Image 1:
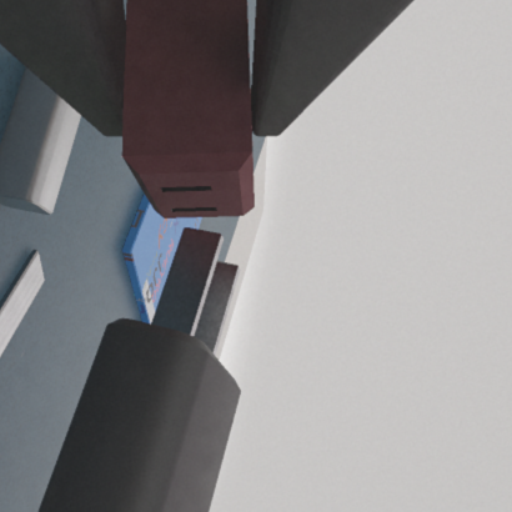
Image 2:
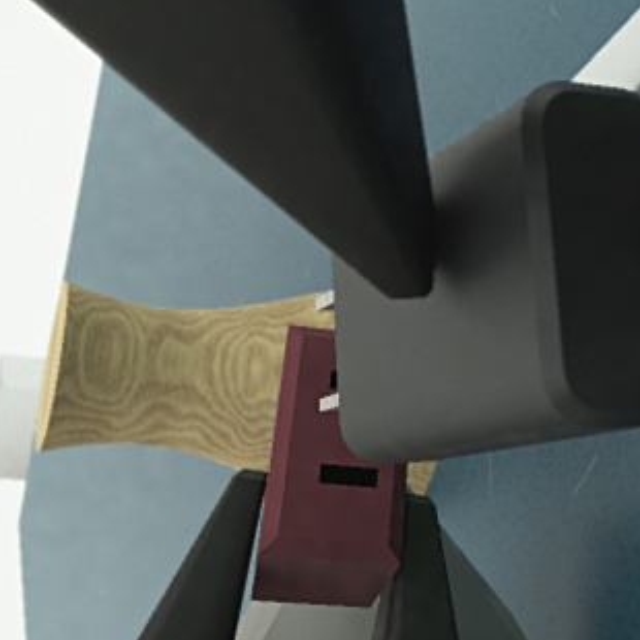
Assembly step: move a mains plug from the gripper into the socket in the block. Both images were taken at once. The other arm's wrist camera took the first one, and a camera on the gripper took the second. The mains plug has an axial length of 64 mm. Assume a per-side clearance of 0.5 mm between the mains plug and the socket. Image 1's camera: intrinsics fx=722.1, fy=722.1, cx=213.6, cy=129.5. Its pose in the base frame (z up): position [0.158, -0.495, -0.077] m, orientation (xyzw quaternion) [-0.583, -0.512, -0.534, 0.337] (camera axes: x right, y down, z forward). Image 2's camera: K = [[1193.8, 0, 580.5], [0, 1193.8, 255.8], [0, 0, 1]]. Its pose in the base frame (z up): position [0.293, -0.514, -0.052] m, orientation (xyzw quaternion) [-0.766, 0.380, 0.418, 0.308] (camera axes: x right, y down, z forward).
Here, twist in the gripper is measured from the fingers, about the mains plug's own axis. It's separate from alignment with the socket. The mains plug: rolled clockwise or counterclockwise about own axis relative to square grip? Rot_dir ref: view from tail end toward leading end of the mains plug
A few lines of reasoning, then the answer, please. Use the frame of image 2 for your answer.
Across its leading end, its midline runs from (337, 300) to (343, 410)
Square in the fingers, that would run from (342, 300) to (338, 410)
So it's rolled about 5° counterclockwise
So: Counterclockwise

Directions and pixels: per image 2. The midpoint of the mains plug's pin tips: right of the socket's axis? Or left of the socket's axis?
Left

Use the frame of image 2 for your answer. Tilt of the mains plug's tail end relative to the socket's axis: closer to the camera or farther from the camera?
Closer

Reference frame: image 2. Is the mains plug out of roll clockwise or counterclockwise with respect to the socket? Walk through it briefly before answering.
Across its leading end, its midline runs from (337, 300) to (343, 410)
Matched to the socket, that would run from (348, 301) to (332, 409)
So it's rolled about 12° counterclockwise
So: Counterclockwise

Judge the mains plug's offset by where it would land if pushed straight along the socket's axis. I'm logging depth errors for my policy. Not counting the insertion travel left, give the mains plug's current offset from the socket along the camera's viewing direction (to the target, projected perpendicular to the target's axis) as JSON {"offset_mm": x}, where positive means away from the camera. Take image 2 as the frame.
{"offset_mm": 6.9}

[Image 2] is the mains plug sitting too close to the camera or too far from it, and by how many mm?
too far from the camera, 6.9 mm

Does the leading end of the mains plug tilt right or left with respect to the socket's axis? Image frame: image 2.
Left

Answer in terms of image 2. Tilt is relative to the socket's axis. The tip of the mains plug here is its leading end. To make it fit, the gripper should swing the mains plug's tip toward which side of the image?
Right
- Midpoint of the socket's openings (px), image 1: (190, 199)
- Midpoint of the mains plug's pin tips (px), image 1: (213, 247)
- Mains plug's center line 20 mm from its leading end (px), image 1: (175, 370)
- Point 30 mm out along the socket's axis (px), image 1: (191, 407)
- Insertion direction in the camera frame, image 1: [-0.02, -0.94, 0.34]
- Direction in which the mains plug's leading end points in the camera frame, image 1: [0.29, -0.84, 0.46]
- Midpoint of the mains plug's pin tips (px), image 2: (340, 354)
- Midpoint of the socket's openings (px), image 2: (353, 428)
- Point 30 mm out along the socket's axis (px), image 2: (382, 346)
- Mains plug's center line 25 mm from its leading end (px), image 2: (423, 322)
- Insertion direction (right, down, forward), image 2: [-0.27, 0.42, 0.87]
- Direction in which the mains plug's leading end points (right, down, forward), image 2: [-0.53, 0.21, 0.82]
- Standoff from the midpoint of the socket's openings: 6.0 mm
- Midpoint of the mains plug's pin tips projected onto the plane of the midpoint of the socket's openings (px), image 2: (336, 370)
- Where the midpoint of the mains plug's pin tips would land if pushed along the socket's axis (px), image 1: (213, 210)

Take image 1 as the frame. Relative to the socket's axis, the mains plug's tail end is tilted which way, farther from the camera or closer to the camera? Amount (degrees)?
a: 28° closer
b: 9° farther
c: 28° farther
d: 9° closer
d

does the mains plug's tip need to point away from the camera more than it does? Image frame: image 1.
no
